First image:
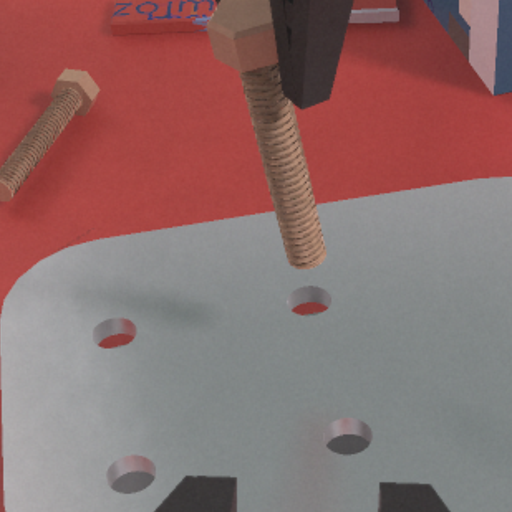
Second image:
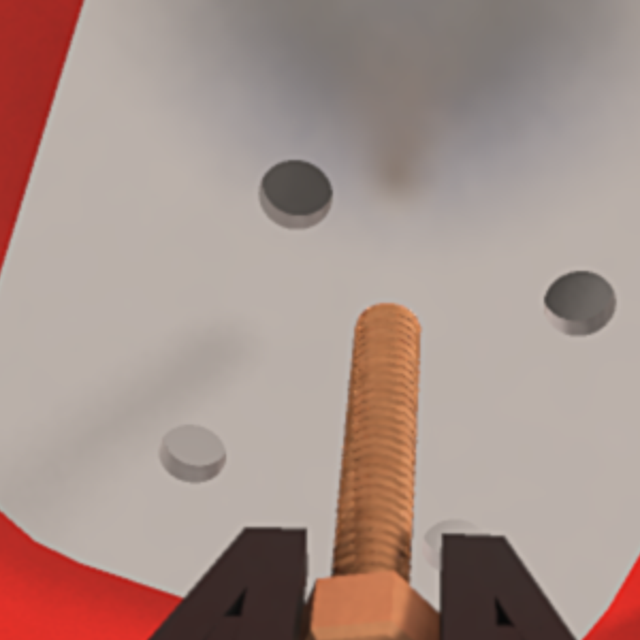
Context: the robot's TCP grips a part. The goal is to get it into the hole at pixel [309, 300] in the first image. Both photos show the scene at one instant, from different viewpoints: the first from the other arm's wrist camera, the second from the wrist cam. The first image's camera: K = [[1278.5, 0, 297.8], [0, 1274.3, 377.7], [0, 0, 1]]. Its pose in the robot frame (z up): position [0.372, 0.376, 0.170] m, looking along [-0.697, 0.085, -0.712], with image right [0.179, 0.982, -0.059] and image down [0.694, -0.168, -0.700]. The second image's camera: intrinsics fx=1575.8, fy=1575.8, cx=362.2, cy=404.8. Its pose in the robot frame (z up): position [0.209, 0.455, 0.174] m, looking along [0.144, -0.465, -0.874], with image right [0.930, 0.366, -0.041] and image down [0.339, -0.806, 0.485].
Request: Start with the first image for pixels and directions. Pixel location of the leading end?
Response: (307, 256)
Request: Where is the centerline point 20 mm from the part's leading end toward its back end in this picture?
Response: (281, 151)
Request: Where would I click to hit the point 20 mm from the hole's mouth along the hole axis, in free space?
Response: (302, 203)
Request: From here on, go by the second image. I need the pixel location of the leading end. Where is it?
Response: (387, 328)
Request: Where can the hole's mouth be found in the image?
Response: (295, 195)
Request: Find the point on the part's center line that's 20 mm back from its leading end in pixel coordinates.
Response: (378, 470)
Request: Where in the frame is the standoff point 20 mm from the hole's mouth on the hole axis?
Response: (277, 280)
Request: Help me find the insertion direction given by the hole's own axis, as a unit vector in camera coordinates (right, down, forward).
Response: [0.04, -0.48, 0.87]
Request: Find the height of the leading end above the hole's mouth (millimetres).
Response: 18.5 mm
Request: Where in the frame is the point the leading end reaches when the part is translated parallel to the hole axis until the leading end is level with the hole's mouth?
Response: (392, 245)
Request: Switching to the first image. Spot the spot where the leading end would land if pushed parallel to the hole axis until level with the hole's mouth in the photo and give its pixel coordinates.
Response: (313, 346)
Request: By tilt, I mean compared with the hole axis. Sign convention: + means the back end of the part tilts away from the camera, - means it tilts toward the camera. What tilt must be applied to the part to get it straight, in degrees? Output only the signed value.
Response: +3
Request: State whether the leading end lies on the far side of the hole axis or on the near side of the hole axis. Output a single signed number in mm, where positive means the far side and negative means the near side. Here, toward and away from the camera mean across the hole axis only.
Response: -10.9
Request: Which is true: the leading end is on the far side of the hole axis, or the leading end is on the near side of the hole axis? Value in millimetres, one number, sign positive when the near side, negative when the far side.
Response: 10.9
